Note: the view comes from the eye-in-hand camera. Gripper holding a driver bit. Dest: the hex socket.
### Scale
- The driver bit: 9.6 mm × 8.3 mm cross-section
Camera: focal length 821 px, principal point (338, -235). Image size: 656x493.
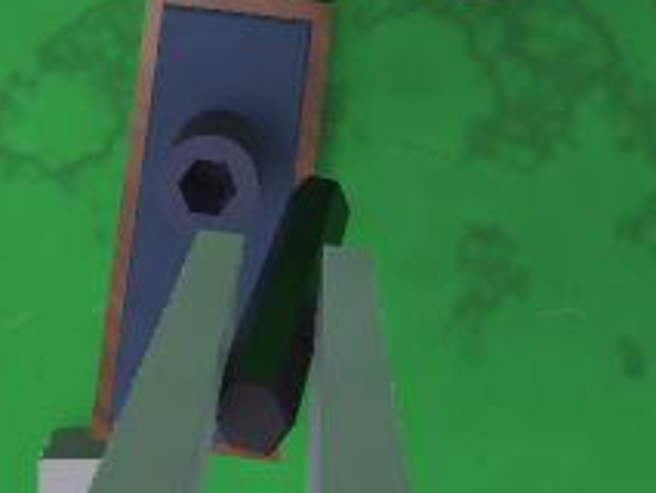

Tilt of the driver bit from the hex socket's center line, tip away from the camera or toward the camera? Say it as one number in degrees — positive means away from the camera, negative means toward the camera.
-7.8
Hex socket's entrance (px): (207, 187)
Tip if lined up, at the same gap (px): (194, 225)
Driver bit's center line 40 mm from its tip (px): (251, 412)
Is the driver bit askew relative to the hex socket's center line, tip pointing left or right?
Right
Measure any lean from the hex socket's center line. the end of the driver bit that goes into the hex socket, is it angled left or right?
right
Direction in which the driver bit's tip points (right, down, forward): [0.16, -0.04, 0.99]
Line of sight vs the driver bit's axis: 31.9°
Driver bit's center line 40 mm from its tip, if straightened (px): (314, 376)
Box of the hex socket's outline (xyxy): [179, 159, 236, 215]
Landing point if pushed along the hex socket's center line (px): (321, 166)
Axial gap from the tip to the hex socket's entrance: 13 mm
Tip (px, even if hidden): (320, 201)
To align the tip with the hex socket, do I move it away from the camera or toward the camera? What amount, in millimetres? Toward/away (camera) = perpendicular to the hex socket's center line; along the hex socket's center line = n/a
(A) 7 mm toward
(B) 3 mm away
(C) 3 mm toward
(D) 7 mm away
D
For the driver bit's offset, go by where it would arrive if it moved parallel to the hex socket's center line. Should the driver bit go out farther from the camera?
Yes
